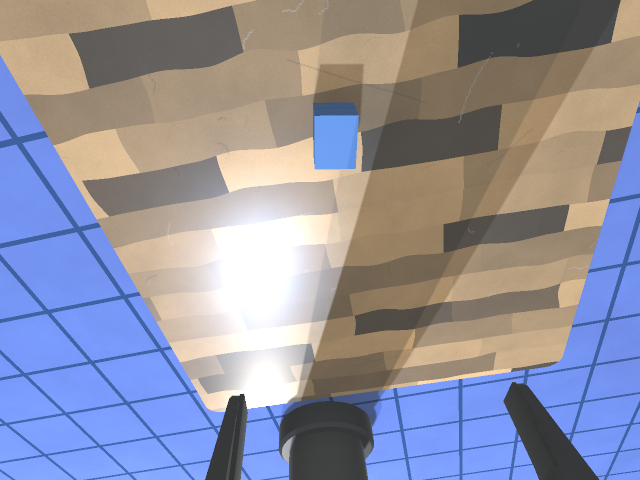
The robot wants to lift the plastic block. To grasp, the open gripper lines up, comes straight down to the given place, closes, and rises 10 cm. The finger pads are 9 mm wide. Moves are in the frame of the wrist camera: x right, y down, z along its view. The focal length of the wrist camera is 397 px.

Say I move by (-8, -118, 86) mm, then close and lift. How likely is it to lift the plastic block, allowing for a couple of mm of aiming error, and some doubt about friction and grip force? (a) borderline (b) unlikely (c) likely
b

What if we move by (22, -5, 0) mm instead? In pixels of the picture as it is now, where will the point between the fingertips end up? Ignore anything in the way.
(457, 378)

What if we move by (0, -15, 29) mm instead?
(366, 321)
